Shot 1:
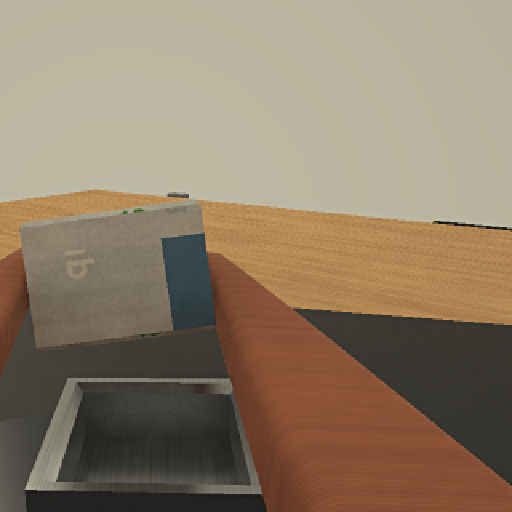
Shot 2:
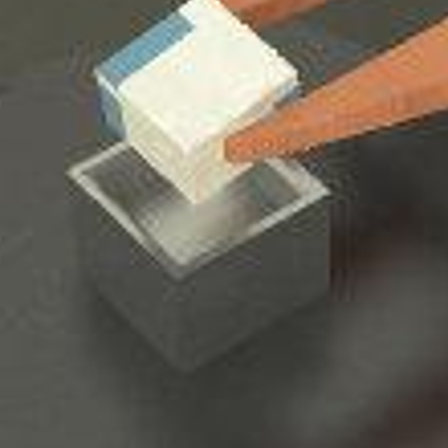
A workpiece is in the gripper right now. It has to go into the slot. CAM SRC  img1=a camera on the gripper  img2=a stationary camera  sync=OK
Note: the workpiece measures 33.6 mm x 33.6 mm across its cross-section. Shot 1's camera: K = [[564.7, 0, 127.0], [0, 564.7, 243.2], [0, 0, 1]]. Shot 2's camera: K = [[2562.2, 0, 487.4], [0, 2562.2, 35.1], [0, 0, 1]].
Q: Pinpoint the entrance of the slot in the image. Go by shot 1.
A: (154, 424)
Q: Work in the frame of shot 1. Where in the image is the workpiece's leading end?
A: (128, 324)
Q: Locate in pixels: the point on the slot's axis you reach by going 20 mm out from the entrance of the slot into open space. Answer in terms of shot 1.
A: (152, 340)
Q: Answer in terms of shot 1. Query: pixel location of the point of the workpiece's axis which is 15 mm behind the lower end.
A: (118, 255)
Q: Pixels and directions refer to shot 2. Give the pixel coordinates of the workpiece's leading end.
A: (205, 126)
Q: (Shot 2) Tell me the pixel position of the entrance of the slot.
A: (198, 181)
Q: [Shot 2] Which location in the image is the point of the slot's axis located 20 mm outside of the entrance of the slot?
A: (194, 124)
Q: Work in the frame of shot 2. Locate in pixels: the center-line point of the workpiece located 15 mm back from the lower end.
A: (199, 90)
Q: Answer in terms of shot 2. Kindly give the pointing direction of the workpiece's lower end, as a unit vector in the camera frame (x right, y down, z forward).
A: [0.01, 0.59, 0.80]
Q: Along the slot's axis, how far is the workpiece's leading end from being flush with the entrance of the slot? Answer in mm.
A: 23.4 mm
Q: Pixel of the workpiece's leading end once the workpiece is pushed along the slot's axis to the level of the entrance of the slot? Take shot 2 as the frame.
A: (209, 193)
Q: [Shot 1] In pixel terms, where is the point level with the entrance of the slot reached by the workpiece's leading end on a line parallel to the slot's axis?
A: (131, 423)
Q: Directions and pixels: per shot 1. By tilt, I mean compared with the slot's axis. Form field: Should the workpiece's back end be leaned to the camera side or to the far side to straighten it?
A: The back end should be leaned 9.6° to the camera side.
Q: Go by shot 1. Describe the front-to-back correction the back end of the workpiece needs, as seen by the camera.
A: Leaning toward the camera
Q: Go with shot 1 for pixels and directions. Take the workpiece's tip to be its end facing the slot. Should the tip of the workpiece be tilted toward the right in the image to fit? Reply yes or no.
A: no
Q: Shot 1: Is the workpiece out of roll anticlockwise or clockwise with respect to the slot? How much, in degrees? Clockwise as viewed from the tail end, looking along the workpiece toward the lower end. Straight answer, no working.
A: anticlockwise, 3.6°
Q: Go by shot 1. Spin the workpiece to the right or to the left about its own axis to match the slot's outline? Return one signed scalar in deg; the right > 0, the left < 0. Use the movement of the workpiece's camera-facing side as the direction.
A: -3.6
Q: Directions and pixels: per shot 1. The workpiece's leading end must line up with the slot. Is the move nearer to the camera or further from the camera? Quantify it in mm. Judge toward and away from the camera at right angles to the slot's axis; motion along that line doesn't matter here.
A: nearer, 0.6 mm
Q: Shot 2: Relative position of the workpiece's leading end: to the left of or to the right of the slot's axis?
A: right
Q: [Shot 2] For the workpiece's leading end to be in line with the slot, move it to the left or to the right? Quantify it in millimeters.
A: left, 2.6 mm
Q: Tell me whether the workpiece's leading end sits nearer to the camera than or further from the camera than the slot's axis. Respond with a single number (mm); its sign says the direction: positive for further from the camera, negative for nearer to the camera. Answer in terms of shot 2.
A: -4.5
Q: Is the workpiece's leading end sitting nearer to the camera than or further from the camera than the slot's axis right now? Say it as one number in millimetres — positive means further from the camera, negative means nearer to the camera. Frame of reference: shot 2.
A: -4.5
